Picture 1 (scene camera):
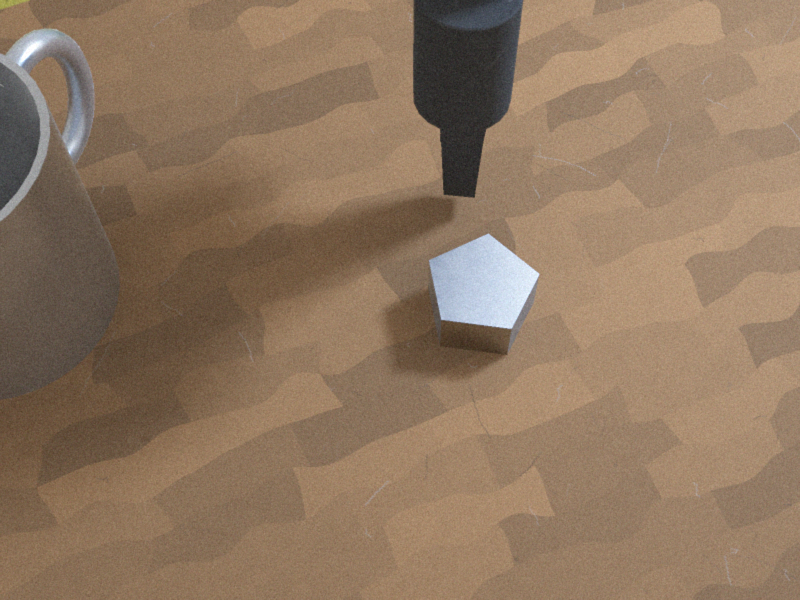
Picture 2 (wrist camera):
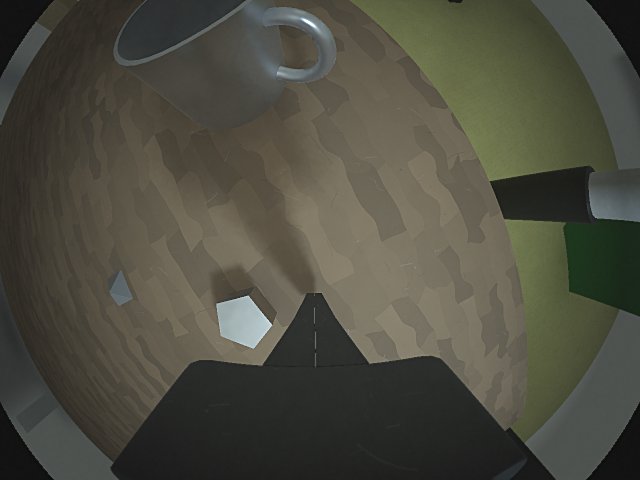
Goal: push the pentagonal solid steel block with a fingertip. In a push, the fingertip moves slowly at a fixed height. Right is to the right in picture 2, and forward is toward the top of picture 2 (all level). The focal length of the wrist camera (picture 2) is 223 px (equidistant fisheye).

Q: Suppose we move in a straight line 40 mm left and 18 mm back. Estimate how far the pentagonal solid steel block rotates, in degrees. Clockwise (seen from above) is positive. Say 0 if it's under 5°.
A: 27

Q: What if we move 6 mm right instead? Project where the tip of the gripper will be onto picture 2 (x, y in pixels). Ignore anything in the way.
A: (323, 300)
